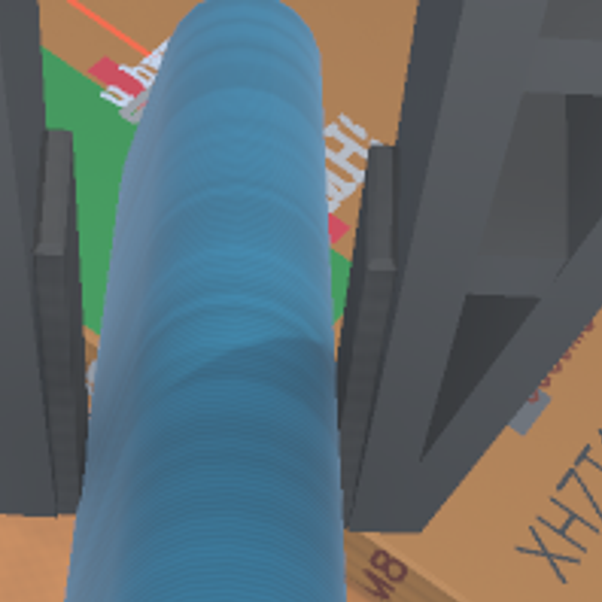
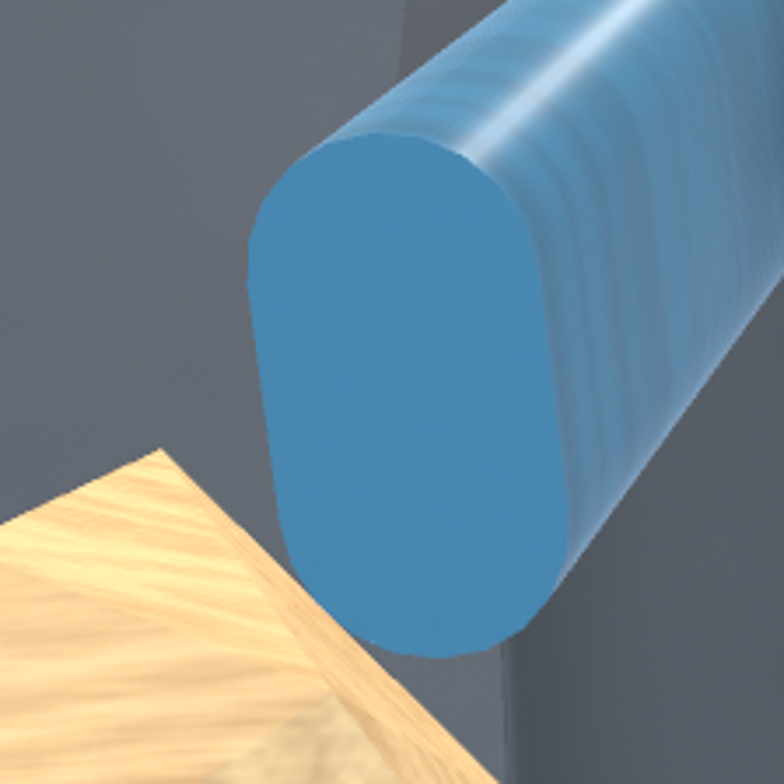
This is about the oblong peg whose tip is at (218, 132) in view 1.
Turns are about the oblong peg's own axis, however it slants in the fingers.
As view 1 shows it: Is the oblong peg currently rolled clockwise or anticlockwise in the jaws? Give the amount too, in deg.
Clockwise, 19 deg
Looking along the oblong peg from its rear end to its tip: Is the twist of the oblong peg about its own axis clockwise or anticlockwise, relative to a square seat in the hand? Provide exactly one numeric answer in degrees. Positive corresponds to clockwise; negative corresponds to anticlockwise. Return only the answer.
19
